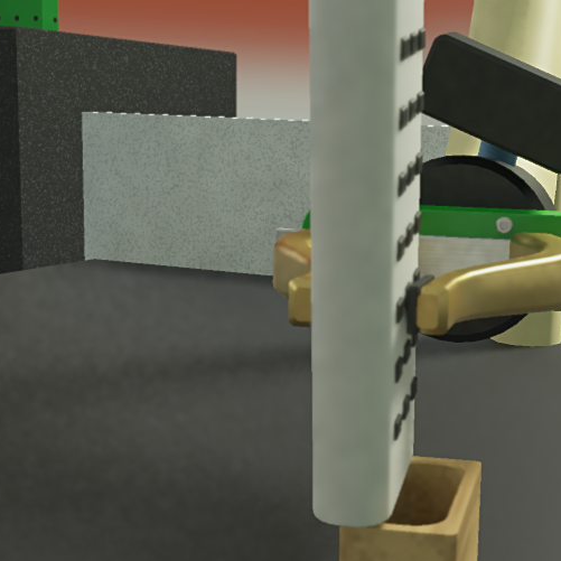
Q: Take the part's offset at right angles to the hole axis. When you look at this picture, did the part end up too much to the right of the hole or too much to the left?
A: left
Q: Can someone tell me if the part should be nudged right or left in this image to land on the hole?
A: It should be nudged right.
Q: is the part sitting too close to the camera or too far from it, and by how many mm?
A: too close to the camera, 5 mm
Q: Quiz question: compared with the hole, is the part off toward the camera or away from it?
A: Toward it
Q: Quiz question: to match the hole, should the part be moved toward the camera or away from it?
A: Away from it
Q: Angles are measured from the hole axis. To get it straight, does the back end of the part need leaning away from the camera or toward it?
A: Away from the camera
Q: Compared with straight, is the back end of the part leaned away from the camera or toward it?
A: Toward the camera
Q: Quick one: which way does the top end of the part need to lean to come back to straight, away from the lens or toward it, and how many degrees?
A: Away from the lens, 8°
